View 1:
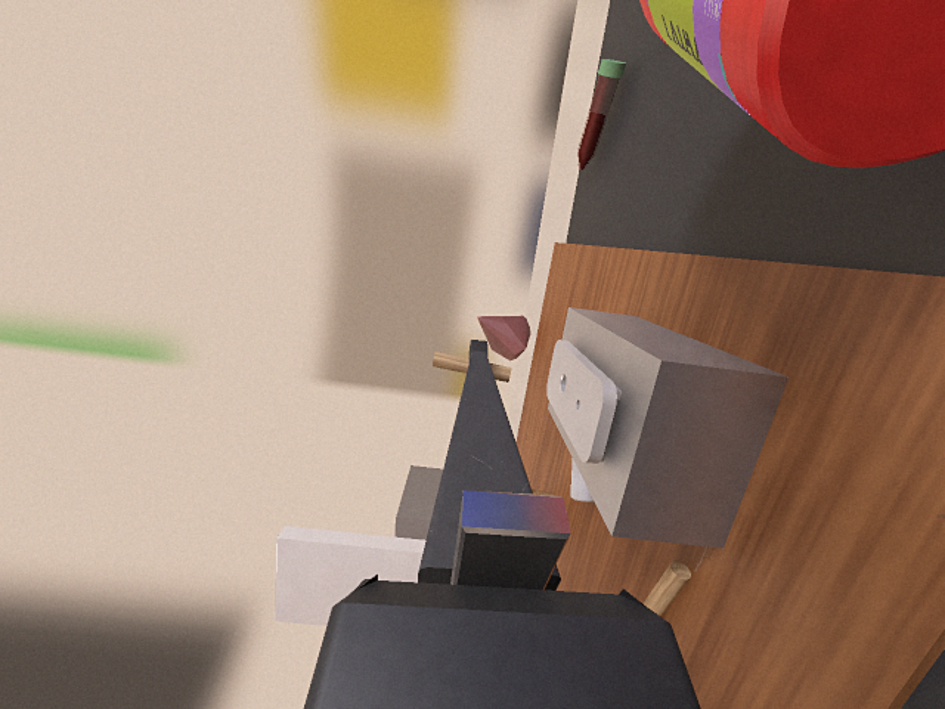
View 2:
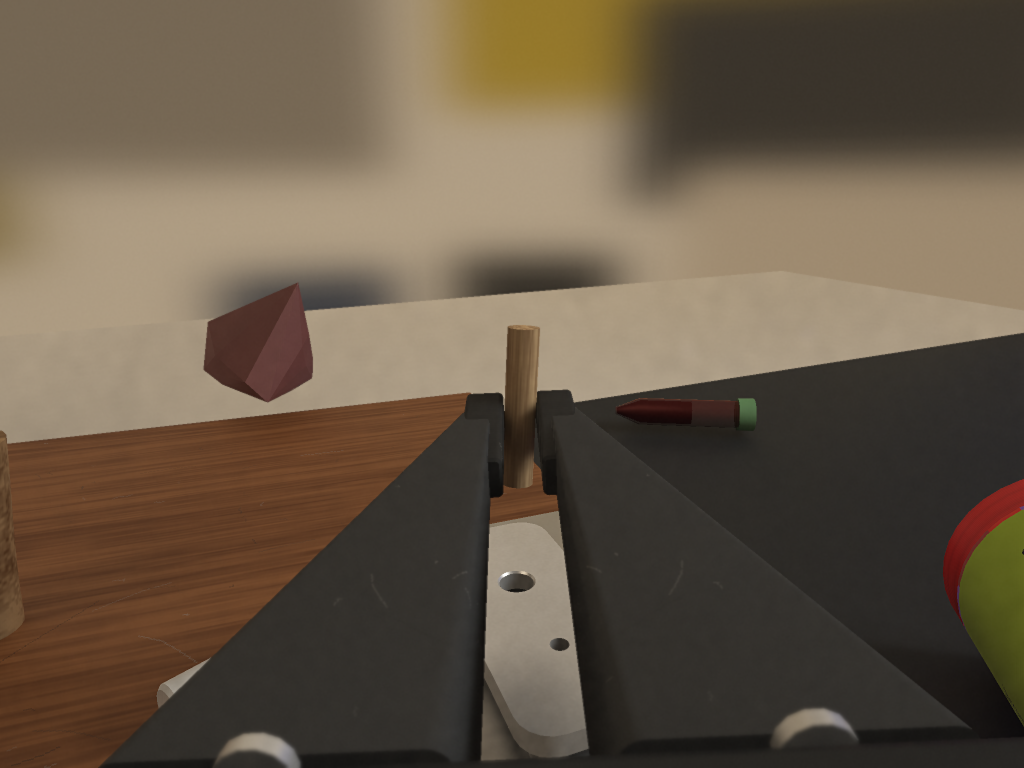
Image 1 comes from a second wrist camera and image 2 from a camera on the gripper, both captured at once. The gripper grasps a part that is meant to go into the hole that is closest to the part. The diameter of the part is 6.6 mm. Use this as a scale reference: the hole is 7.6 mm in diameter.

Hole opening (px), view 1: (563, 383)
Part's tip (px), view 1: (509, 375)
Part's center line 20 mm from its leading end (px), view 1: (464, 365)
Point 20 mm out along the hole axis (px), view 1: (517, 377)
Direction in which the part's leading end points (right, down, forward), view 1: [0.98, 0.21, 0.02]
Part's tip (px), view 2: (517, 482)
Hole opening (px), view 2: (516, 581)
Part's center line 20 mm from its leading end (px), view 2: (521, 391)
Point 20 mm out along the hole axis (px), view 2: (515, 499)
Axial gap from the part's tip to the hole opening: 24 mm
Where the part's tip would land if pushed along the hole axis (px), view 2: (518, 579)
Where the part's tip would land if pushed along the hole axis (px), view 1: (563, 381)
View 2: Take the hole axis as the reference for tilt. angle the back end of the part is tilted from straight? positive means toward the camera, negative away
-4°
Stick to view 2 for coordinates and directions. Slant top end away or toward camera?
toward
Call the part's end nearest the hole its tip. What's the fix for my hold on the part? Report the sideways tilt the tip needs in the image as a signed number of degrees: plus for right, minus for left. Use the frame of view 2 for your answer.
3°
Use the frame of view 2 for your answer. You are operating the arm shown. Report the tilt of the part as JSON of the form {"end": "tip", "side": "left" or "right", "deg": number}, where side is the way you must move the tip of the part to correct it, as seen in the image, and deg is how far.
{"end": "tip", "side": "right", "deg": 3}
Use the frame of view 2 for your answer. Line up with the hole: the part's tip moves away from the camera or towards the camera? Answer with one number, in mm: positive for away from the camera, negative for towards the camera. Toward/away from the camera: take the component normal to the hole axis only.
-1
